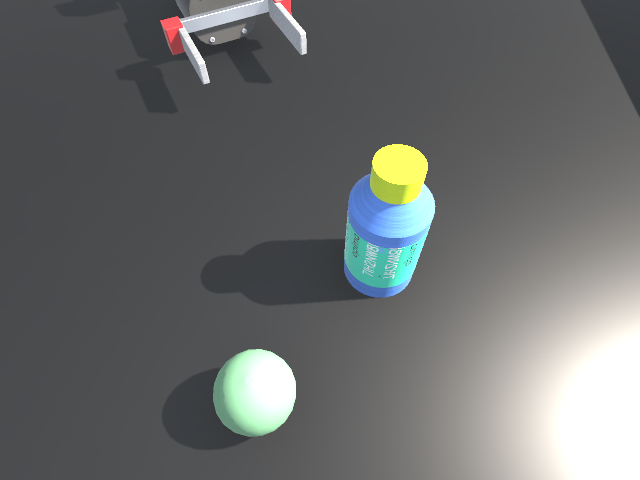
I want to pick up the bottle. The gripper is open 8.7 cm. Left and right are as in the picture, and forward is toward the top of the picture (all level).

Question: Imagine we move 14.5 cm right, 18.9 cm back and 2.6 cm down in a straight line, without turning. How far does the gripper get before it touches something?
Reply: About 12.6 cm
